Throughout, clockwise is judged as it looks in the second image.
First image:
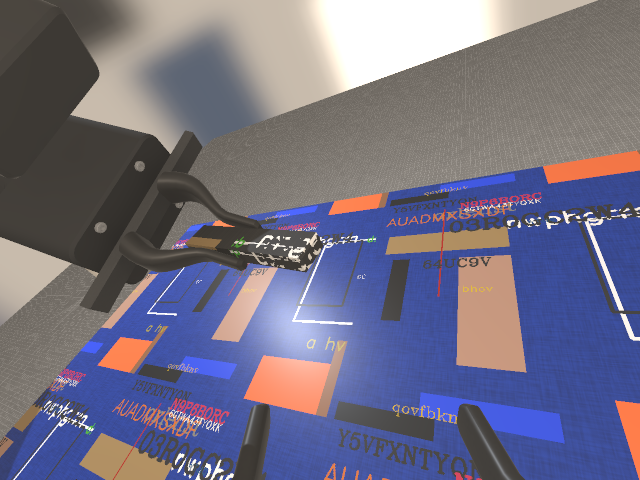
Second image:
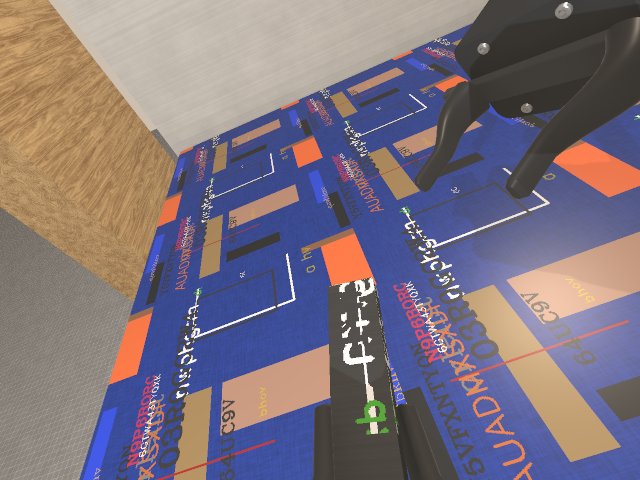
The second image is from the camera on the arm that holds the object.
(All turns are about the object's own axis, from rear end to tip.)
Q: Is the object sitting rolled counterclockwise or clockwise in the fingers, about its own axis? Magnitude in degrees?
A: counterclockwise, 19°
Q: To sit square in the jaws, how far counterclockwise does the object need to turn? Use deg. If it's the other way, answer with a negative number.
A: -19
